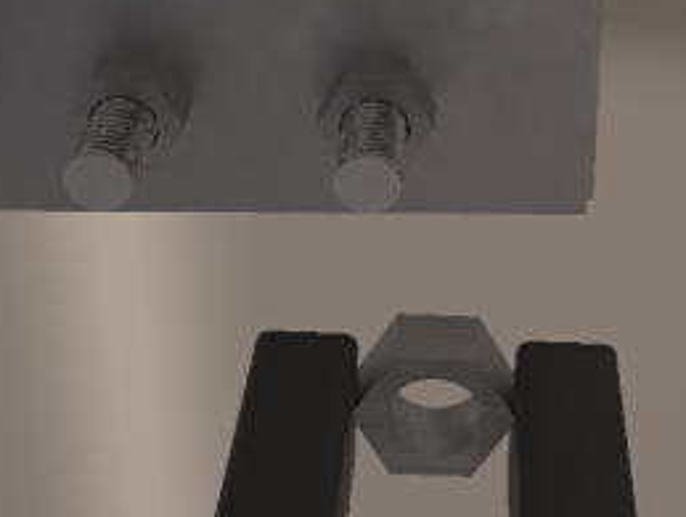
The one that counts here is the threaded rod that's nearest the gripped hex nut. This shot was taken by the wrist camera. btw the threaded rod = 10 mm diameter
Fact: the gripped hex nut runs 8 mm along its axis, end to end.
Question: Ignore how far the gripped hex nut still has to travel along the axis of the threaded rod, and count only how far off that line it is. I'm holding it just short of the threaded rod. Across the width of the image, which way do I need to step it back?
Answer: To the left.
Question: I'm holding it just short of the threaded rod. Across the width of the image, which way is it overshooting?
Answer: To the right.
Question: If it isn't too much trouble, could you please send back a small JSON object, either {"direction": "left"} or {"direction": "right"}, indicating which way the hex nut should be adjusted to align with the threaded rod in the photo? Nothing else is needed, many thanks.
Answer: {"direction": "left"}
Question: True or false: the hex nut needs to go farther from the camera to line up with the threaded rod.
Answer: True
